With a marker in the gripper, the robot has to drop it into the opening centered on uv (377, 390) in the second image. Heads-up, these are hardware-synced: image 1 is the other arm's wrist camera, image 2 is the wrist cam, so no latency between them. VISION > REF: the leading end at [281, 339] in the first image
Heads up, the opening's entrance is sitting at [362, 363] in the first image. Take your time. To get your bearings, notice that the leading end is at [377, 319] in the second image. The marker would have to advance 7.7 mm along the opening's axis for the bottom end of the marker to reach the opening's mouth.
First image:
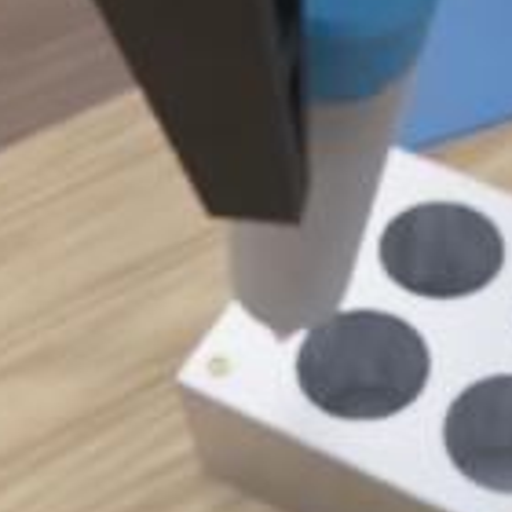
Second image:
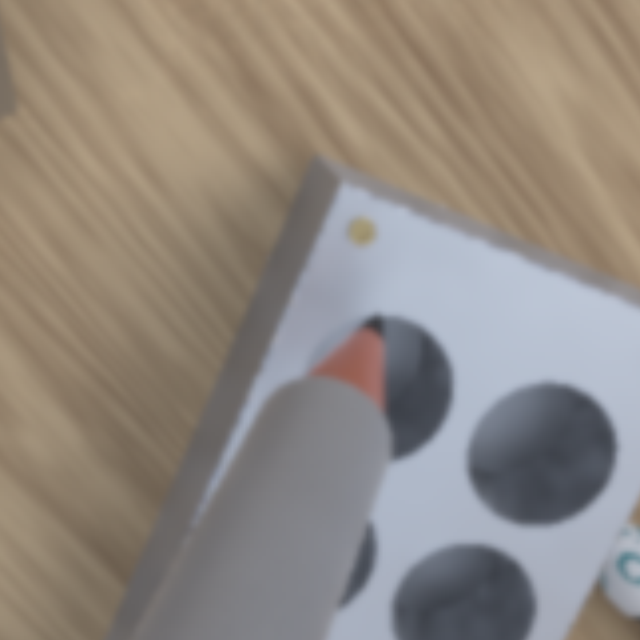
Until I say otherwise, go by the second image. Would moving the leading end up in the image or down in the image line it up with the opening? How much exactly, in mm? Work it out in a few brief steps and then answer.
Leading end at [377, 319], opening at [377, 390]
Gap along the axis ≈ 7.7 mm
Pushed straight in, it lands at [368, 306]
Its miss has a component of 84.2 px up in the image
Scale that way ≈ 6.39 px/mm
Offset = 84.2 / 6.39 = 13.2 mm
=> Down, 13.2 mm
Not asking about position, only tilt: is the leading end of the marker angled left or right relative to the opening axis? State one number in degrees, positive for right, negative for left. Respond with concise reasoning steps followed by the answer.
Leading end at [377, 319]
50 mm back along its center line: [300, 489]
If it were straight, that would be at [453, 428]
The difference has a component of 144.8 px left
At about 8.74 px/mm, that's 144.8 / 8.74 = 16.6 mm
Its back end leans asin(16.6 / 50) = 19° that way, so its leading end points right
=> +19
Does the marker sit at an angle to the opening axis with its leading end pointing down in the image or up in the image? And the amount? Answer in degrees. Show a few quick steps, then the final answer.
Leading end at [377, 319]
50 mm back along its center line: [300, 489]
If it were straight, that would be at [453, 428]
The difference has a component of 68.9 px down in the image
At about 8.35 px/mm, that's 68.9 / 8.35 = 8.3 mm
Its back end leans asin(8.3 / 50) = 10° that way, so its leading end points up in the image
=> Up, 10 degrees
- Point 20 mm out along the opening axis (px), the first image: [359, 293]
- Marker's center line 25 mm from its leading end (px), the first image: [286, 298]
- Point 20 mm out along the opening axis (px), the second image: [401, 432]
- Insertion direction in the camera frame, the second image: [-0.05, -0.29, 0.95]
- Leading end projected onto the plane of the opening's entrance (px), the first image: [285, 365]
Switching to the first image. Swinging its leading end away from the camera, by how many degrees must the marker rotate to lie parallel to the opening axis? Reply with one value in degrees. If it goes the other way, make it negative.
-21
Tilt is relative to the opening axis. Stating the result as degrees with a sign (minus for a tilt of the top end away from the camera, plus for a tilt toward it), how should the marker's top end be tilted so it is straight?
-21°
